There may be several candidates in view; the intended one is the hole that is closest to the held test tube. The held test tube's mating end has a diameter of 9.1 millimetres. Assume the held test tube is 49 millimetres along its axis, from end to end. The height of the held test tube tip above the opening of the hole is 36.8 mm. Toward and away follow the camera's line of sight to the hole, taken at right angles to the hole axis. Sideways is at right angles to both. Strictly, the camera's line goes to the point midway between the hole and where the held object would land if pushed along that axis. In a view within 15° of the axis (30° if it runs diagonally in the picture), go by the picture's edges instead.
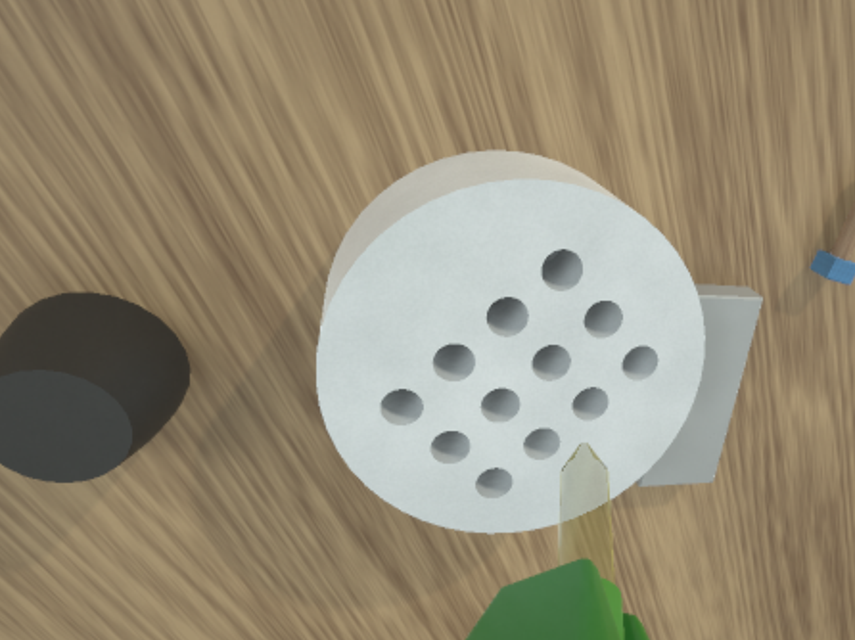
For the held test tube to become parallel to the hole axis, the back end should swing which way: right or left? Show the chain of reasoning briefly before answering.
Leading end at (584, 446)
20 mm back along its center line: (585, 521)
If it were straight, that would be at (615, 508)
The difference has a component of 32.9 px left
At about 5.76 px/mm, that's 32.9 / 5.76 = 5.7 mm
Its back end leans asin(5.7 / 20) = 17° that way, so its leading end points right
Answer: right
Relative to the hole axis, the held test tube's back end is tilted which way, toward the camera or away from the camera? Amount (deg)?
away, 1°
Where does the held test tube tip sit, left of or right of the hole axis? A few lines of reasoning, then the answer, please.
Leading end at (584, 446), hole at (551, 363)
Gap along the axis ≈ 36.8 mm
Pushed straight in, it lands at (543, 366)
Its miss has a component of 8.5 px left
Scale that way ≈ 4.11 px/mm
Offset = 8.5 / 4.11 = 2.1 mm
Answer: left
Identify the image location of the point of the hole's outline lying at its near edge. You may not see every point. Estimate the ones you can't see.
(543, 347)
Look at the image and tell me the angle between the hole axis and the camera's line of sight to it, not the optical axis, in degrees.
29°
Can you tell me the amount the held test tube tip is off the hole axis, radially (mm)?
2.1 mm
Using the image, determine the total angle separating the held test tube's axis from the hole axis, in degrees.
17°
